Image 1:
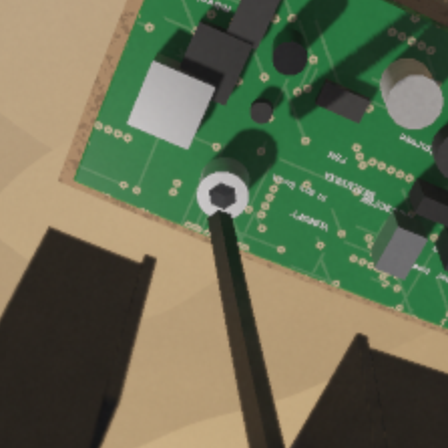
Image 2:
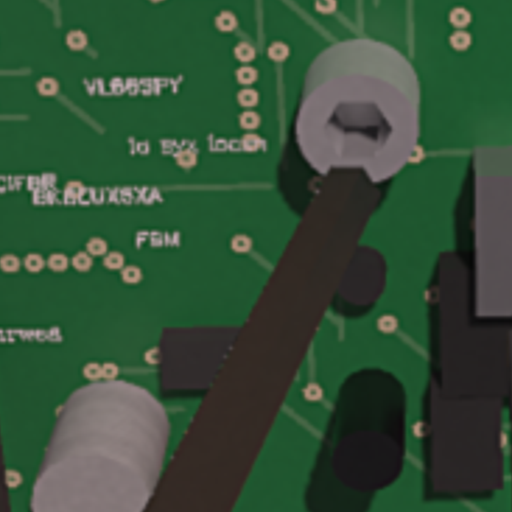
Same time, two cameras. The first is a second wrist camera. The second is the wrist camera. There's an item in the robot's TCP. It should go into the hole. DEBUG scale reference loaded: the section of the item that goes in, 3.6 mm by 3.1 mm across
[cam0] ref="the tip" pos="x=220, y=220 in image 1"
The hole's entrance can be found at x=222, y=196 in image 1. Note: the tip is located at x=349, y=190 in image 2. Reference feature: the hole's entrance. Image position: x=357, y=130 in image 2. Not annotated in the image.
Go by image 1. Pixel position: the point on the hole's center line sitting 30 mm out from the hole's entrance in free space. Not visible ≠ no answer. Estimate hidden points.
x=204, y=319
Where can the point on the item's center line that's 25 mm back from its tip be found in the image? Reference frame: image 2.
x=215, y=456
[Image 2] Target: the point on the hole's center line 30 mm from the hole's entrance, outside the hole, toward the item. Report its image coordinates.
x=327, y=424
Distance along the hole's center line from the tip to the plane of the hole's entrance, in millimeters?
8 mm
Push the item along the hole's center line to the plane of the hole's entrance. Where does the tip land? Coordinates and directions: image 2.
x=355, y=131
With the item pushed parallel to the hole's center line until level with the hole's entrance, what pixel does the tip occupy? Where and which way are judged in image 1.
x=223, y=195
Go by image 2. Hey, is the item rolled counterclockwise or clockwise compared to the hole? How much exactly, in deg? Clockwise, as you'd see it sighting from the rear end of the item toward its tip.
counterclockwise, 1 deg
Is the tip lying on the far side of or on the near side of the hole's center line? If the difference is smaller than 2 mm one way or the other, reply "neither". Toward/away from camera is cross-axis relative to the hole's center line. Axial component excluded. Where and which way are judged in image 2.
neither
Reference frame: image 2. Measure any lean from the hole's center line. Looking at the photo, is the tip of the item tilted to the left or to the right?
To the right.
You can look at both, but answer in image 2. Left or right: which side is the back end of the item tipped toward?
Left
